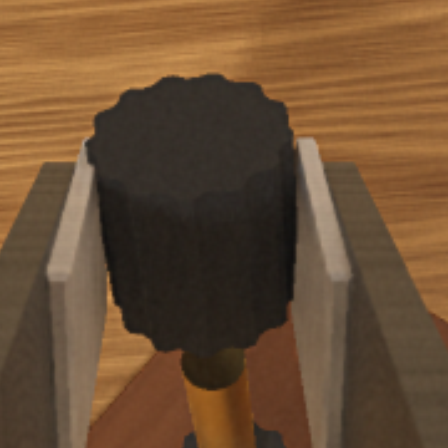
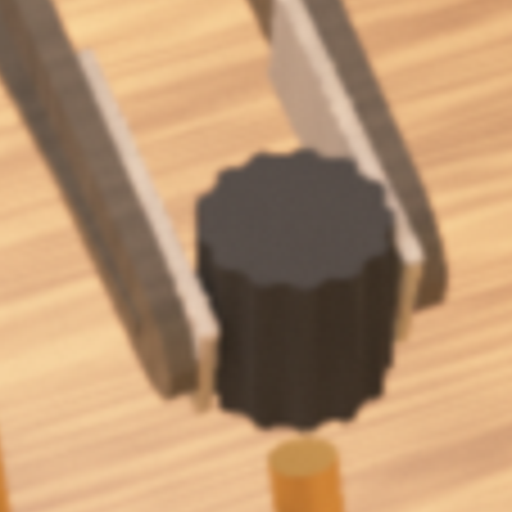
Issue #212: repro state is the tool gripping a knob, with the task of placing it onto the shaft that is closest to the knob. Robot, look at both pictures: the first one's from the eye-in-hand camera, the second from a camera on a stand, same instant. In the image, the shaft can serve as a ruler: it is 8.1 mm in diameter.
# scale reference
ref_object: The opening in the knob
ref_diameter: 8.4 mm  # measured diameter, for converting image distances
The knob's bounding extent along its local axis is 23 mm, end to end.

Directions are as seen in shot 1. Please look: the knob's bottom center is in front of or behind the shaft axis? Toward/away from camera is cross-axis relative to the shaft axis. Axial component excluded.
behind
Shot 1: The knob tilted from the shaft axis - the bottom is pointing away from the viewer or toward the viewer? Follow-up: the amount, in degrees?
toward, 15°
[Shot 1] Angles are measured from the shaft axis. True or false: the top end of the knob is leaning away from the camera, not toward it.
True
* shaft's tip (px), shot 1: [213, 360]
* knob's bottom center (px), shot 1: [206, 288]
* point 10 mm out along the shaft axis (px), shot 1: [206, 322]
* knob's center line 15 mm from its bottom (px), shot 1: [195, 188]
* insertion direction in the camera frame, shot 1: [0.08, 0.54, 0.84]
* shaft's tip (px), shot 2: [302, 456]
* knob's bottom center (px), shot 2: [295, 362]
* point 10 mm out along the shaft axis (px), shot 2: [293, 382]
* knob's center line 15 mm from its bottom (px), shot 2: [294, 267]
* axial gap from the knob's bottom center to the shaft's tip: 14 mm
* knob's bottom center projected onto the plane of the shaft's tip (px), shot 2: [307, 467]
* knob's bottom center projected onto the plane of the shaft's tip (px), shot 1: [215, 343]
